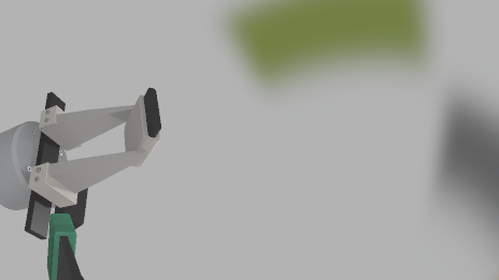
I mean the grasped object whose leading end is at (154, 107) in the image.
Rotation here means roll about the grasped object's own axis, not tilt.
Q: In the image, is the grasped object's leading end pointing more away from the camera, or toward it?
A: Toward

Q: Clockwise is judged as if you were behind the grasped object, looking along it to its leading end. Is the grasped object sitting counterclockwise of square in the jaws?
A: No

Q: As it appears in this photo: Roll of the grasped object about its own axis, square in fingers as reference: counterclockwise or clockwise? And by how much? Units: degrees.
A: 5° counterclockwise

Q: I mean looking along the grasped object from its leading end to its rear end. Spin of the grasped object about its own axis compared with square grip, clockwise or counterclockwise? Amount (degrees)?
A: 5° counterclockwise
